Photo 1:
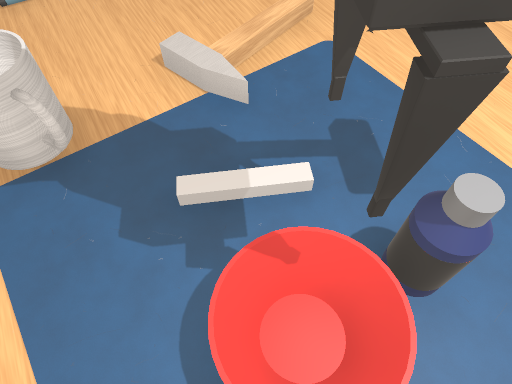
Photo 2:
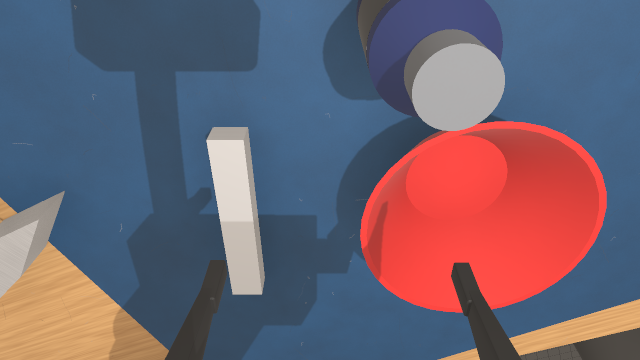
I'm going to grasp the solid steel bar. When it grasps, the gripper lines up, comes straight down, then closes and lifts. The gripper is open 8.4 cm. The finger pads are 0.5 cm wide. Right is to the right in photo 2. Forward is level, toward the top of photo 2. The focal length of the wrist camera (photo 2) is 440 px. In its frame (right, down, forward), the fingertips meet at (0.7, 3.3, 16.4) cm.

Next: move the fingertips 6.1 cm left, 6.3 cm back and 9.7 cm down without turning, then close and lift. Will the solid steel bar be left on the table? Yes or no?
Yes

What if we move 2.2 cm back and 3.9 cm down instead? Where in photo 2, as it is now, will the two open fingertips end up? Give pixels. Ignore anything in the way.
(247, 243) and (424, 244)

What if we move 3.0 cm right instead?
(305, 267) and (531, 269)

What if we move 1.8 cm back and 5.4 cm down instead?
(251, 218) and (420, 219)

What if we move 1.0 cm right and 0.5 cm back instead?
(253, 277) and (475, 279)

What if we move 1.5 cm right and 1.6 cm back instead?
(270, 298) and (484, 300)

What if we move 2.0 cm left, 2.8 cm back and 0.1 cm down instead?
(187, 315) and (392, 317)

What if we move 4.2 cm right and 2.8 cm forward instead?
(341, 206) and (590, 208)
